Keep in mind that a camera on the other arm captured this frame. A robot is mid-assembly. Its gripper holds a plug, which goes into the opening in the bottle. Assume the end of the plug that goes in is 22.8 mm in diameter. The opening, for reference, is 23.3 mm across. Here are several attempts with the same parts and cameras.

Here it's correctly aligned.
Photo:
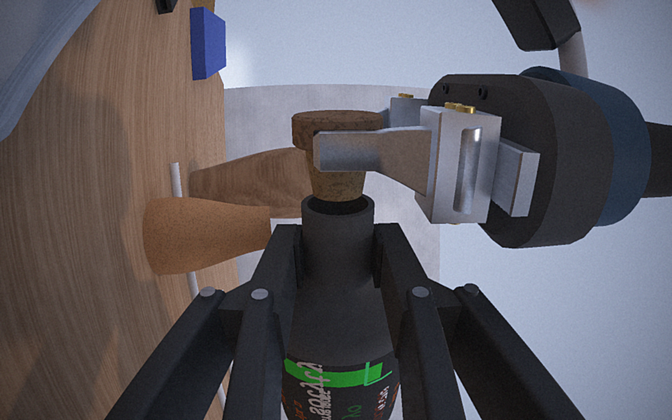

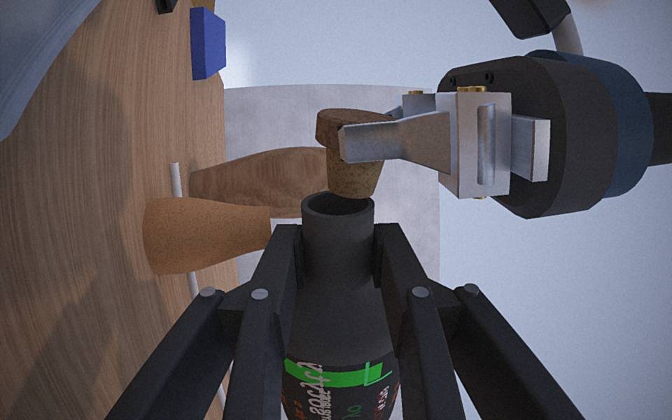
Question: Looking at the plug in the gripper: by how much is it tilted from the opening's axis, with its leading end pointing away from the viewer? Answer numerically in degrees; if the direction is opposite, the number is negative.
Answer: 3.6
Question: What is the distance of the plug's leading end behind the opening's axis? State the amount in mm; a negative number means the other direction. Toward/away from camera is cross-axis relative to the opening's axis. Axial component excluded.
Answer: 7
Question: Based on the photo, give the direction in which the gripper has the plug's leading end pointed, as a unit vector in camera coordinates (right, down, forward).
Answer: [-0.11, 0.88, 0.46]
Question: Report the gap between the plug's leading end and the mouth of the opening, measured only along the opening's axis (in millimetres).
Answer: 3

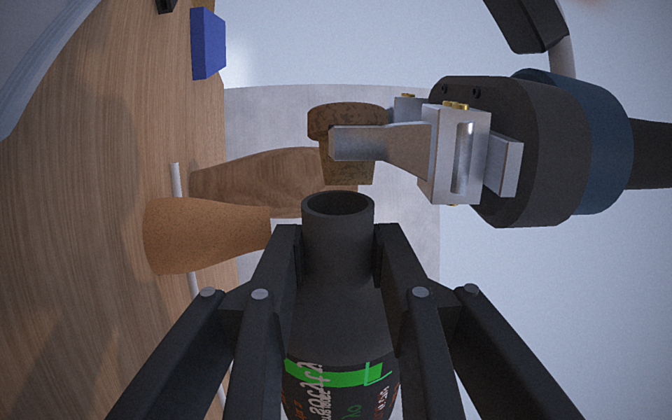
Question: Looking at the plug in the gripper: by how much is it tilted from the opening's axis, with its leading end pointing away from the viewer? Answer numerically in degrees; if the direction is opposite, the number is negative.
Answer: -18.2
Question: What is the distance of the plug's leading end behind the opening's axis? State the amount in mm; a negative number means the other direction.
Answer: 6
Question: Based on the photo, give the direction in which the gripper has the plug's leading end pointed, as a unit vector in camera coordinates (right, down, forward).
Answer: [0.01, 1.00, 0.09]
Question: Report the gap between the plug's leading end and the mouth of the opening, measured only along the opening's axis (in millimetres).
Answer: 5

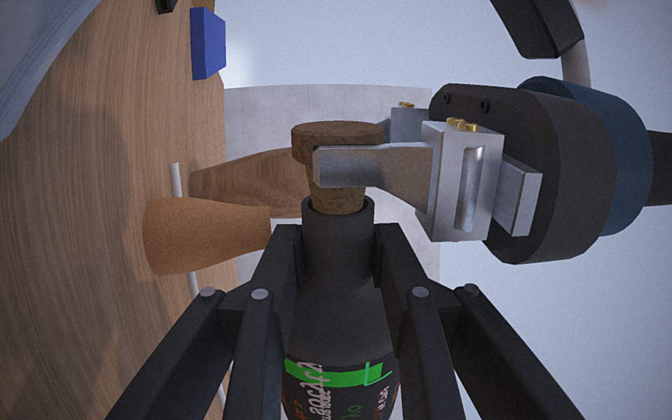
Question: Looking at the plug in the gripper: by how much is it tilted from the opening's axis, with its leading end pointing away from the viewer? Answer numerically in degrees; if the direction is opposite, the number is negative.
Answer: 0.0
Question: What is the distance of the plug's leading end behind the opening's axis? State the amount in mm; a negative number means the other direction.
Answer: -2
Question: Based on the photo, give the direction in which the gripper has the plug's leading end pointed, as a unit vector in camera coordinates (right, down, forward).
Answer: [0.01, 0.92, 0.40]
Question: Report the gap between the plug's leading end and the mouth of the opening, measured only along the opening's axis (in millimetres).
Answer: 0

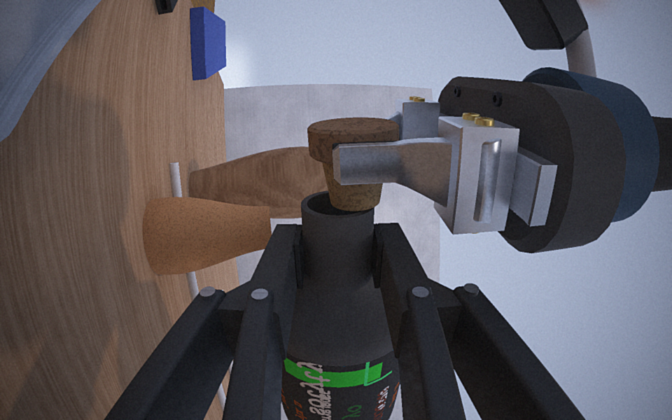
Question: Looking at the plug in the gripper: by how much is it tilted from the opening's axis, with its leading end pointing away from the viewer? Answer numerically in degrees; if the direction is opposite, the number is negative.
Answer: 1.2
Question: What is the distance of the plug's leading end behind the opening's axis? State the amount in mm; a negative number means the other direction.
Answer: 0
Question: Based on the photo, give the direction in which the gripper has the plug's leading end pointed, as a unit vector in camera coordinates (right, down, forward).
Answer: [0.05, 0.91, 0.42]
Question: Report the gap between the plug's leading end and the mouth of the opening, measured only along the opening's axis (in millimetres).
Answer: 1

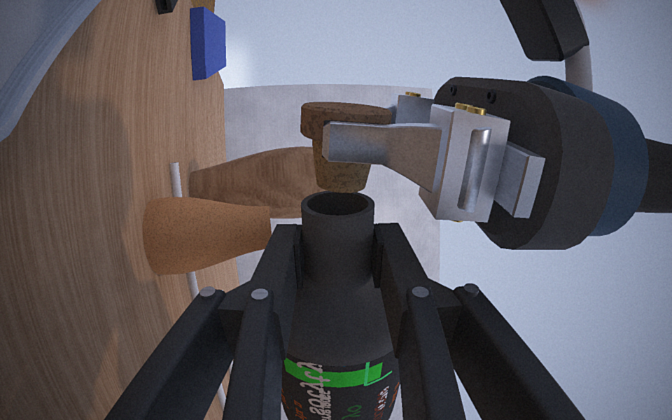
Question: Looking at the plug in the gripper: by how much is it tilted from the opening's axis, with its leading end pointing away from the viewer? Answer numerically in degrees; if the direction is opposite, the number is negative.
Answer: 0.7
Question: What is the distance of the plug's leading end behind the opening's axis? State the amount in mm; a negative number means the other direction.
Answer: 2
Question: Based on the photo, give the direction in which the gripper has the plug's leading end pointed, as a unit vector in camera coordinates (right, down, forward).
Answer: [-0.06, 0.91, 0.41]
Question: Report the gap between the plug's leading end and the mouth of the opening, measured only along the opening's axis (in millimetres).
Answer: 7

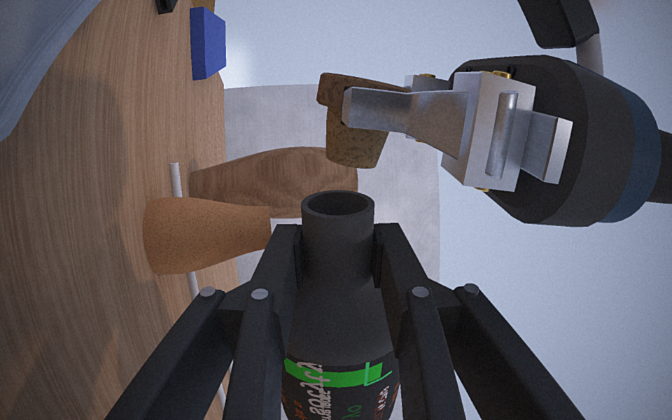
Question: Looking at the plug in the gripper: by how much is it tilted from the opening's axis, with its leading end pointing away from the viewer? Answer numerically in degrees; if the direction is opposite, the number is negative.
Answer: -0.4
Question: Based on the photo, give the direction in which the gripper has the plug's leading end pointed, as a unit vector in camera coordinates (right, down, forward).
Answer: [-0.18, 0.90, 0.39]
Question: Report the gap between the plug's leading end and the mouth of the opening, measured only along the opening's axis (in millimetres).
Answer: 16
